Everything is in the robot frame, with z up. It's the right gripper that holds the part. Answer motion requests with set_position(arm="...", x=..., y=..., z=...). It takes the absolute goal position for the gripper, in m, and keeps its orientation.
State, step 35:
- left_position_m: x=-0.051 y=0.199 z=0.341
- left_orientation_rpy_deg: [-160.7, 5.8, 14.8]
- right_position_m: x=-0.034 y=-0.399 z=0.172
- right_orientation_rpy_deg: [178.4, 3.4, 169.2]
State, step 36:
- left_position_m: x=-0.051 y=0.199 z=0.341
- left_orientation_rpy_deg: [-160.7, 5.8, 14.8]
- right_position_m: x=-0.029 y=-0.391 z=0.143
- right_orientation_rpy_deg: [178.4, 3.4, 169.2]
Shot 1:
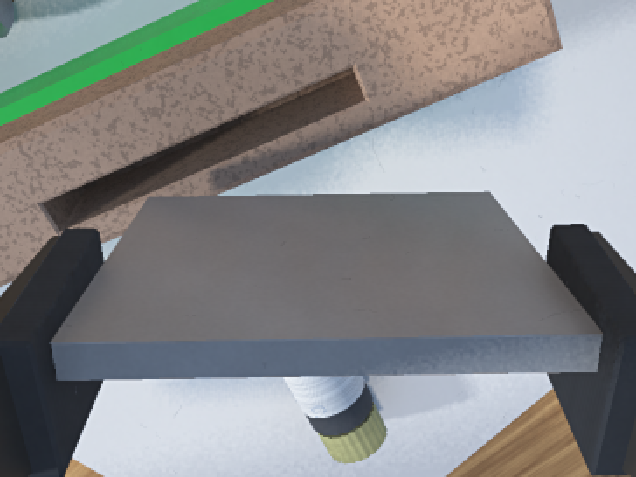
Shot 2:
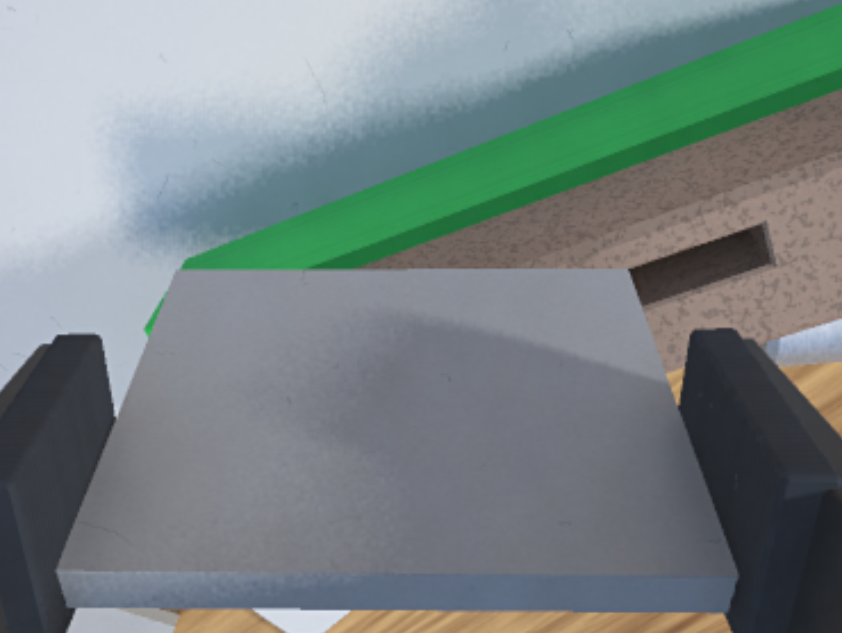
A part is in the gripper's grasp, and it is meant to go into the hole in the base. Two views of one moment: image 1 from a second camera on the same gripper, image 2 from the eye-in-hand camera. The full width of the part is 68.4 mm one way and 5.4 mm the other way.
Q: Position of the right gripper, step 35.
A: x=-0.034 y=-0.399 z=0.172

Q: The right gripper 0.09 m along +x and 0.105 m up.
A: set_position(arm="right", x=0.061, y=-0.391, z=0.248)

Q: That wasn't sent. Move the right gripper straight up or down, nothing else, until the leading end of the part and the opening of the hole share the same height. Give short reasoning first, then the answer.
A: Now at x=-0.029 y=-0.391 z=0.143
Move by x=0.000 y=0.000 z=-0.008
x: -0.029 + 0.000 = -0.029
y: -0.391 + 0.000 = -0.391
z: 0.143 - 0.008 = 0.135
Final answer: set_position(arm="right", x=-0.029, y=-0.391, z=0.135)
